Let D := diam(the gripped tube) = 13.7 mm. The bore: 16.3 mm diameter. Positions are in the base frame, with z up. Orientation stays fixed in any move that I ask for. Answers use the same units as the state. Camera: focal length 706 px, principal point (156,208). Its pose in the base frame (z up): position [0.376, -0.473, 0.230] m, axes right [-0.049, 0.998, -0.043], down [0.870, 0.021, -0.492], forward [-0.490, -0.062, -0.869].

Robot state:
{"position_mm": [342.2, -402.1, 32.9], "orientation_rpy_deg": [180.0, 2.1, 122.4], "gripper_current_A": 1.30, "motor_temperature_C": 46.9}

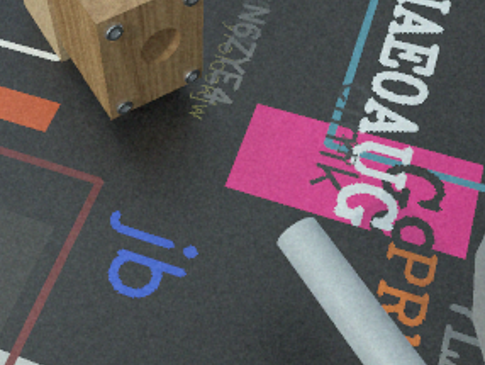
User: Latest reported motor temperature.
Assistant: 46.9 C
